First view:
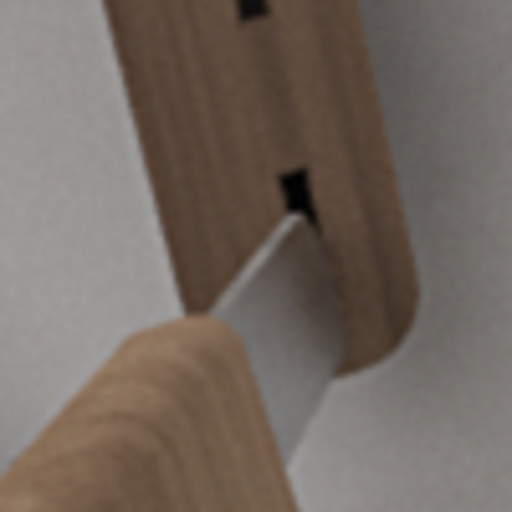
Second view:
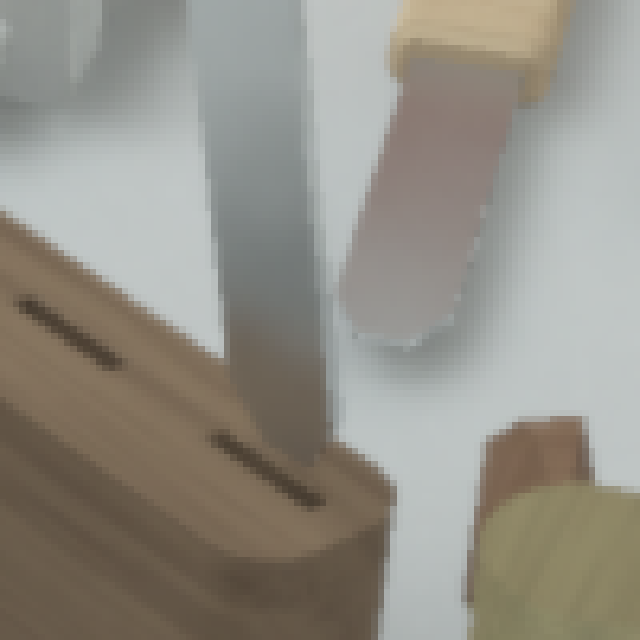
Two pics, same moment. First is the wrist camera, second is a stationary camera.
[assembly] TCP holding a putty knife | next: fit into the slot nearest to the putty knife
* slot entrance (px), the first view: x=310, y=248
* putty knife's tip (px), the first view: x=326, y=270
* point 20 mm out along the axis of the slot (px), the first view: x=320, y=287
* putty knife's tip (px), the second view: x=290, y=454
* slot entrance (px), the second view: x=267, y=468
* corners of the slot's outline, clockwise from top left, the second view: x=207, y=437, x=226, y=428, x=328, y=499, x=308, y=508
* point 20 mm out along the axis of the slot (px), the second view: x=283, y=317
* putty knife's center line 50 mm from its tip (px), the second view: x=253, y=91
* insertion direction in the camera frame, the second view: [0.02, 0.82, 0.57]
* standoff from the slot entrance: 2.6 mm
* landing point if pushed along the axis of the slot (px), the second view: x=288, y=474
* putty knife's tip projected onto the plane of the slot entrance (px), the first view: x=325, y=265
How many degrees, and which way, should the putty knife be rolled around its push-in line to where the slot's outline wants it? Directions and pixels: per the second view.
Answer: 5° clockwise.
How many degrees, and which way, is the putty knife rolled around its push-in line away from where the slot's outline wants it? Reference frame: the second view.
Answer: 5° counterclockwise.
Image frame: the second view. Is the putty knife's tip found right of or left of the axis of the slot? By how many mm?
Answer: right, 2.3 mm
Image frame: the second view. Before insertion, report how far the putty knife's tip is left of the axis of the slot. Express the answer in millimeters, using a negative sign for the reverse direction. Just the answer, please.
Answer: -2.3
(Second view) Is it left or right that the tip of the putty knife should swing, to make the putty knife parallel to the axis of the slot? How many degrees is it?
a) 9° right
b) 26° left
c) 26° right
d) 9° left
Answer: d
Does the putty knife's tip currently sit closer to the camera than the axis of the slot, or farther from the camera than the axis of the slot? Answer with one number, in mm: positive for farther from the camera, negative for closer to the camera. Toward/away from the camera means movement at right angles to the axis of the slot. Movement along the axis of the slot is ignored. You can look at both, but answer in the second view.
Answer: -0.8
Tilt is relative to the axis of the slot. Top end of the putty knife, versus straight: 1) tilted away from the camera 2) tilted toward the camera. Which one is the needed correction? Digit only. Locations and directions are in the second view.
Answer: 1
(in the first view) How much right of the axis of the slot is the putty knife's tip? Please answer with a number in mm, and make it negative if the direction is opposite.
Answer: 1.7
